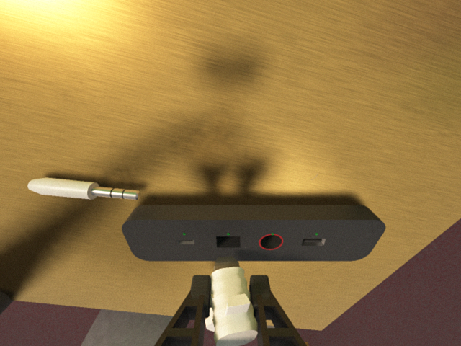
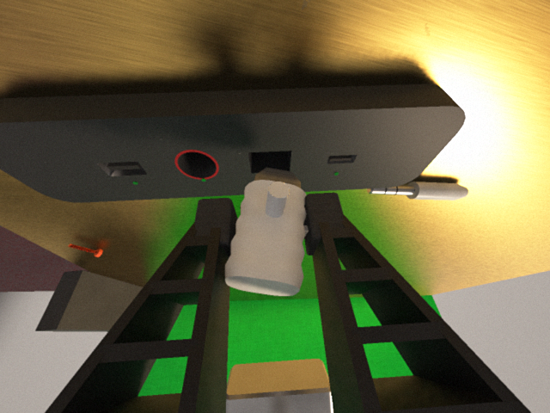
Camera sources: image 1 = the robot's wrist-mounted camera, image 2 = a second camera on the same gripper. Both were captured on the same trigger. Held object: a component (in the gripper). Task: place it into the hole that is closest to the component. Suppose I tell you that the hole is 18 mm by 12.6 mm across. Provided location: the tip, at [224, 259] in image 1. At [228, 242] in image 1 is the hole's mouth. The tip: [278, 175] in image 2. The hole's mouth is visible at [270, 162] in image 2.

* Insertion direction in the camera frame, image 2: [-0.06, -0.84, 0.54]
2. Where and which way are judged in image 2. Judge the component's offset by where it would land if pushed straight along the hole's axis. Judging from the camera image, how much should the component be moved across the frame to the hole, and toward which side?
2.9 mm toward the left
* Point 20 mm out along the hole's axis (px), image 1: [228, 268]
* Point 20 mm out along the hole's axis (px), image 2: [272, 200]
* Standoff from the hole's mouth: 11.2 mm
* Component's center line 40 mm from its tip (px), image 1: [236, 334]
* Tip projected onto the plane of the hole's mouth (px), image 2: [276, 155]
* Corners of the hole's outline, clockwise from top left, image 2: [248, 152], [291, 150], [289, 171], [251, 173]
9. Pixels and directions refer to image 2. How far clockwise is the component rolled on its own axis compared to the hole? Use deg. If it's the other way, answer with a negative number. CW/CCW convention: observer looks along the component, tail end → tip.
7
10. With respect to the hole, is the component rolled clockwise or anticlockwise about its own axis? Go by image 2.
Clockwise
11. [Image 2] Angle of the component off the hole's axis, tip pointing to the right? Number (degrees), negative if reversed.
10
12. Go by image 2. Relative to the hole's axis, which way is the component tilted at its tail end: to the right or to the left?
Left
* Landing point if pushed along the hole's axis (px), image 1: [224, 245]
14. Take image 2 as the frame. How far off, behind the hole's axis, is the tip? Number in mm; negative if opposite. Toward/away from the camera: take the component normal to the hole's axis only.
-3.9
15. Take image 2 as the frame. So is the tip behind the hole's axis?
No
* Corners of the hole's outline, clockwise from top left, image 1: [216, 236], [240, 236], [240, 247], [216, 247]
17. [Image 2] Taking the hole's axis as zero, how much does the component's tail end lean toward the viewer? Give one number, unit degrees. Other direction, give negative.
1
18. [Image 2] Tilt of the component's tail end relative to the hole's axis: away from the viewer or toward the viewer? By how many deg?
Toward, 1°
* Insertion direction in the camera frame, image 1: [0.00, -0.50, 0.87]
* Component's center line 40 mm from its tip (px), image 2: [262, 280]
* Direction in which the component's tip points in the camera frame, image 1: [-0.18, -0.50, 0.85]
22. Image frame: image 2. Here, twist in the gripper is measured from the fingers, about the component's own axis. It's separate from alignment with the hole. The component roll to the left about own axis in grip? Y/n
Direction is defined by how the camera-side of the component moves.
No
